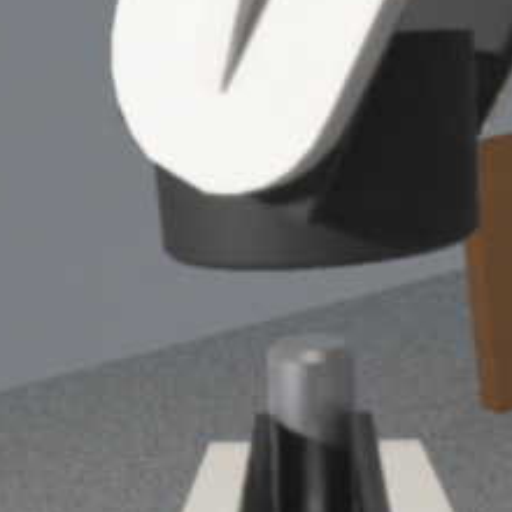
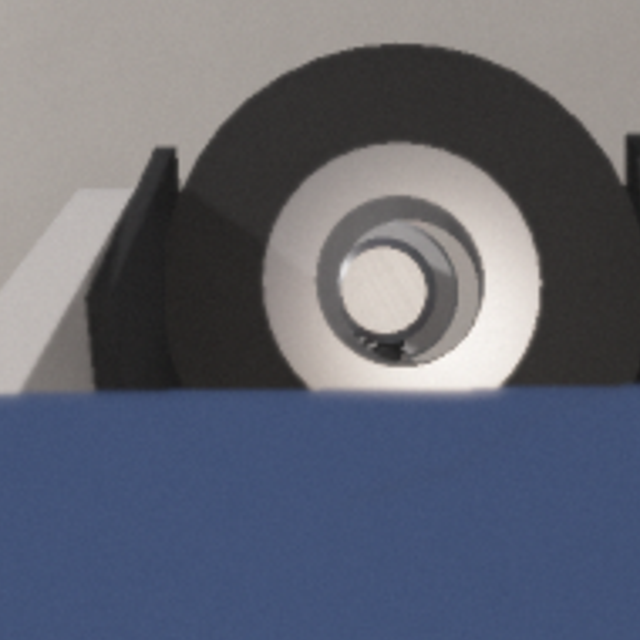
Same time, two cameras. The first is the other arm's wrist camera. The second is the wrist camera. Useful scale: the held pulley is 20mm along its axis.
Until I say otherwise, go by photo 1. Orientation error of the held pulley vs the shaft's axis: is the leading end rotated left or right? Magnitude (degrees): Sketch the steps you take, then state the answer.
Leading end at (318, 241)
10 mm back along its center line: (312, 145)
If it were straight, that would be at (316, 145)
The difference has a component of 4.4 px left
At about 9.7 px/mm, that's 4.4 / 9.7 = 0.5 mm
Its rear end leans asin(0.5 / 10) = 3° that way, so its leading end points right
Answer: Right, 3 degrees
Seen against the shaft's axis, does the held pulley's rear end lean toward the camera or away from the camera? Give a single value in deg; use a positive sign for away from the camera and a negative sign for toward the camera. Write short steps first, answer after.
If it were straight, the held pulley would be seen about 82° from end-on
It's seen about 81° from end-on
Its rear end leans 82 - 81 = 1° toward the camera, so its leading end points away from the camera
Answer: -1
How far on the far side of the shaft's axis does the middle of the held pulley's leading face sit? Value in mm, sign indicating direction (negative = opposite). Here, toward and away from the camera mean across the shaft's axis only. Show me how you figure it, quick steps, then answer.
Leading end at (318, 241), shaft at (311, 342)
Gap along the axis ≈ 10.6 mm
Pushed straight on, it lands at (320, 337)
Its miss has a component of 4.3 px away from the camera
Scale that way ≈ 2.34 px/mm
Offset = 4.3 / 2.34 = 1.8 mm
Answer: 1.8
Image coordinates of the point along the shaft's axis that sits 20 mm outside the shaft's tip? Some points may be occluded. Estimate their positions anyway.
(306, 152)
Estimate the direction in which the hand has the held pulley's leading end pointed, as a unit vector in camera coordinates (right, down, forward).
[0.09, 0.97, 0.24]
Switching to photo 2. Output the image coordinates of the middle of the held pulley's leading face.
(408, 290)
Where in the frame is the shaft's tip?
(383, 290)
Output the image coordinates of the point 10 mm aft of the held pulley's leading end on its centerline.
(404, 285)
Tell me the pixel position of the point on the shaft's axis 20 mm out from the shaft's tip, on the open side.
(380, 290)
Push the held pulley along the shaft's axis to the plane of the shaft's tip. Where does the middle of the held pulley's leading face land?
(407, 290)
